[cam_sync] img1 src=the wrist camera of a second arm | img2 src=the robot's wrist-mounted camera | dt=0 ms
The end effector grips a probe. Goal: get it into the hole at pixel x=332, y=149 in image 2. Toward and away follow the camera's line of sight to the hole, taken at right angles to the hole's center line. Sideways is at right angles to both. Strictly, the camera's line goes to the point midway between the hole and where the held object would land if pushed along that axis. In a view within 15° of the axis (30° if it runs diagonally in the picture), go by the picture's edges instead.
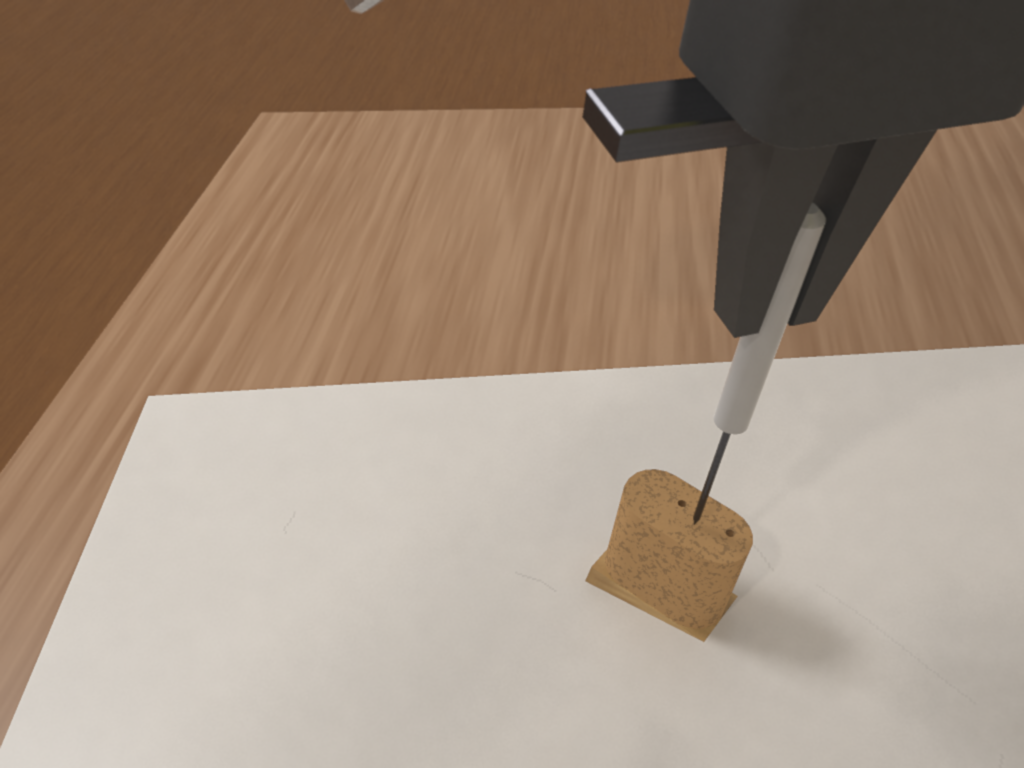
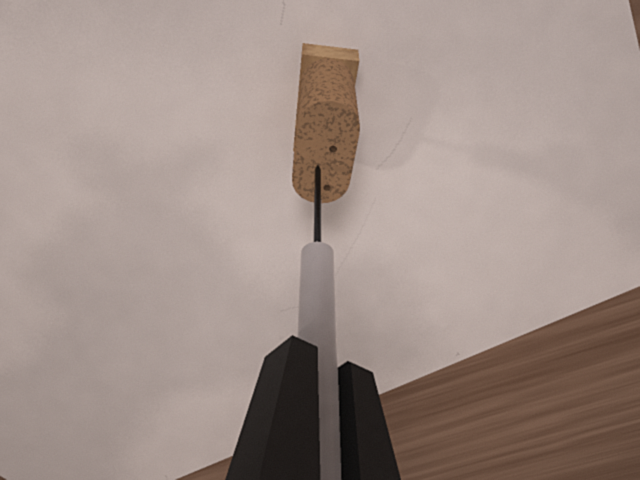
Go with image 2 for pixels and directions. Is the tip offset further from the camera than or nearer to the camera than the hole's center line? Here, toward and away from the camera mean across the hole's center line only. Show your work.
Image 2: tip at (317, 164), hole at (332, 149)
Image 1: tip at (694, 524), hole at (682, 503)
Let g be the gap along the axis, d the offset away from image 2's camera, and s the offset to the right in image 2
s ≈ -4.7 mm
In image 2 it looks 4.5 mm out along the axis: 0.52 g + 0.85 d + 0.03 s = 4.5
In image 1 it looks -4.1 mm out along the axis: 0.65 g - 0.12 d + 0.75 s = -4.1
Solving: g = 0.1 mm, d = 5.4 mm
Final answer: further

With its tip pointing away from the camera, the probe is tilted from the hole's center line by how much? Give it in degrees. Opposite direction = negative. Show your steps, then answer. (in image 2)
If it were straight, the probe would be seen about 33° from end-on
It's seen about 33° from end-on
Its back end leans 33 - 33 = 0°
Final answer: 0
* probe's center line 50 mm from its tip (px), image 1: (742, 390)
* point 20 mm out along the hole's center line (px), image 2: (334, 188)
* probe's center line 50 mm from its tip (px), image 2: (317, 285)
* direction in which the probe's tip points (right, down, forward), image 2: [0.00, -0.68, 0.74]
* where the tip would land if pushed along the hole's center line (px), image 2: (317, 164)
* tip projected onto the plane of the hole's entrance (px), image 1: (694, 524)
